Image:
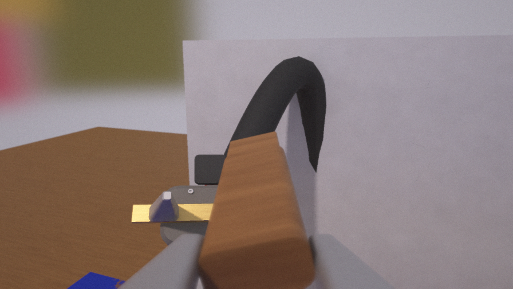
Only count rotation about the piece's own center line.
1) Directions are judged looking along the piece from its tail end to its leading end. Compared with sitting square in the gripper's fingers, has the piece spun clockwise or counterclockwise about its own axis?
counterclockwise
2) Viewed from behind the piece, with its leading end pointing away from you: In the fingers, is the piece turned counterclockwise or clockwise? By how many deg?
13° counterclockwise
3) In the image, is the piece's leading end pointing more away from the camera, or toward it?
away
